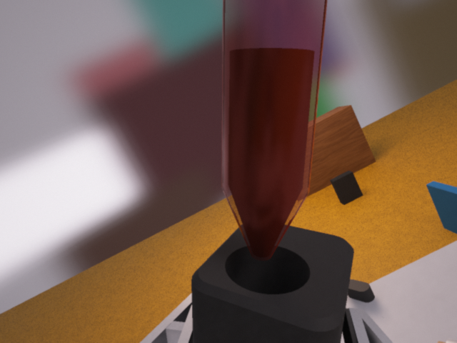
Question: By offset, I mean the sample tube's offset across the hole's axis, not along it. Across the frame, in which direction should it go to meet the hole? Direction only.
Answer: right
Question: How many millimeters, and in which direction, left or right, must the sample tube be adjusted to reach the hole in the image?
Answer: 1.9 mm, right
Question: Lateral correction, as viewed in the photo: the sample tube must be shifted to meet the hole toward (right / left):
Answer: Right
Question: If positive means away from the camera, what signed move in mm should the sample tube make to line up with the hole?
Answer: -2.6 mm
